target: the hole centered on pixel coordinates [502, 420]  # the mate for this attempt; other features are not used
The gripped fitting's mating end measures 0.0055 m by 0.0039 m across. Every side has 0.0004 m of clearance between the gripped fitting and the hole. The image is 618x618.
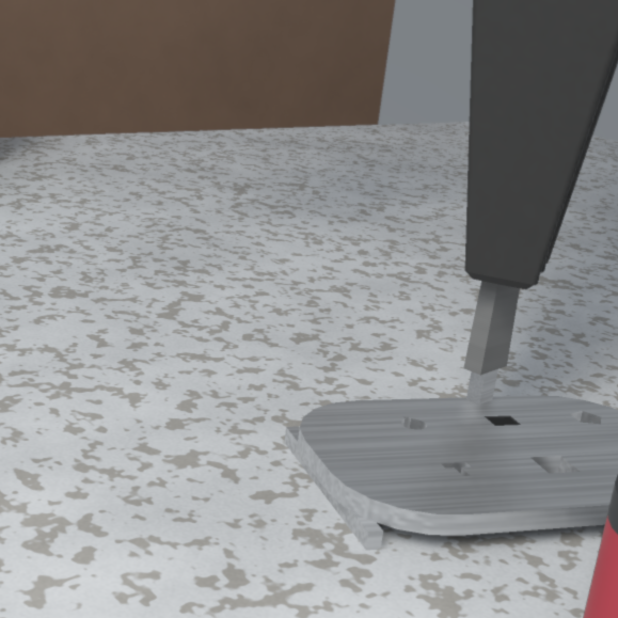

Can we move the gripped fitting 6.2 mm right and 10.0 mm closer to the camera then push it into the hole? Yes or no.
No. Roll the gripped fitting 27.5 degrees clockwise, as seen from its back end. Then make that move, and push it straight in.
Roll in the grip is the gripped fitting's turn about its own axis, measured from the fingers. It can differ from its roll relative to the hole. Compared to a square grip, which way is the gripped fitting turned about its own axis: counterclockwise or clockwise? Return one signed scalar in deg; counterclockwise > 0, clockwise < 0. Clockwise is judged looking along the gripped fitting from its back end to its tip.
-24.3
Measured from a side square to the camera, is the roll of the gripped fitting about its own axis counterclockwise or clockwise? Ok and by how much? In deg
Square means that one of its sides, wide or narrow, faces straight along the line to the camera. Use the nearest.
clockwise, 30.6 degrees
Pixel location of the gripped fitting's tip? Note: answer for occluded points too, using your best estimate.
[479, 399]
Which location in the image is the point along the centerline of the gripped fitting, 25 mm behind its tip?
[497, 300]
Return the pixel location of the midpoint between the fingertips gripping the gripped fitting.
[507, 272]
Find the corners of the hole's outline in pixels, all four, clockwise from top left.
[485, 417], [509, 416], [519, 424], [495, 425]
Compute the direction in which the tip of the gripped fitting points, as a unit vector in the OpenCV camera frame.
[-0.11, 0.93, 0.35]
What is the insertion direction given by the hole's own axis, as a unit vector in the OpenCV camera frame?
[-0.11, 0.93, 0.35]
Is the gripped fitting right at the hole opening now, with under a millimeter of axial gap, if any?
yes
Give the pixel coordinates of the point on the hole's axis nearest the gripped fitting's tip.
[502, 420]
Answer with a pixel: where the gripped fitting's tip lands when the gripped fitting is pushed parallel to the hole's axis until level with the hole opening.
[479, 400]
